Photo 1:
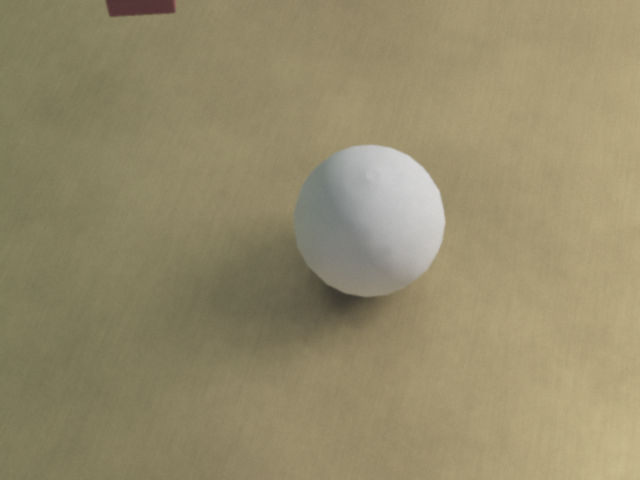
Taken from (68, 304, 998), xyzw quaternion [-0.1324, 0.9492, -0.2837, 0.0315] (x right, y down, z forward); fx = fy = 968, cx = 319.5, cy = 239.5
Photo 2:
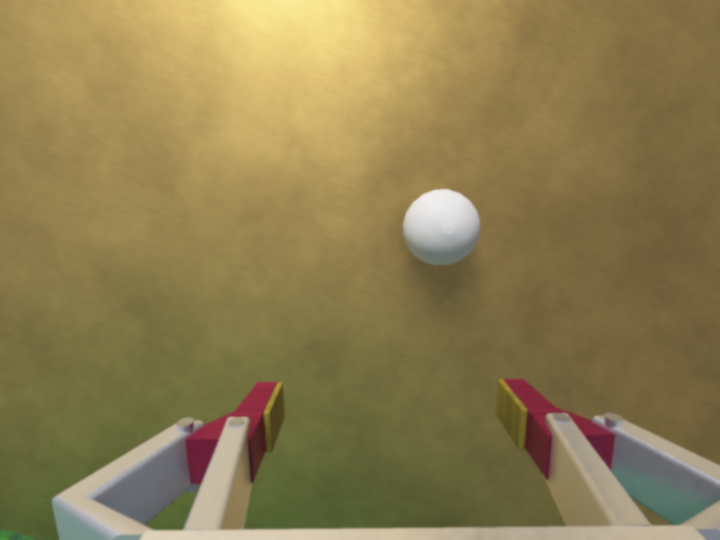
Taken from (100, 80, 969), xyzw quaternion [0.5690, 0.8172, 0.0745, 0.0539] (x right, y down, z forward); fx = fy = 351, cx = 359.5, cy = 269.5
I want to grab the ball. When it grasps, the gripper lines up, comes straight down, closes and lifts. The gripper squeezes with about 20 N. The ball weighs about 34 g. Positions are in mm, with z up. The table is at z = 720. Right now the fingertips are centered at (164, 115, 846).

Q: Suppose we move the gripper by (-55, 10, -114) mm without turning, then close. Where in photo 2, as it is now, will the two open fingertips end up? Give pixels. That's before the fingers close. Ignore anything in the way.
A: (358, 242) and (478, 240)

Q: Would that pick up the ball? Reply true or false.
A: true
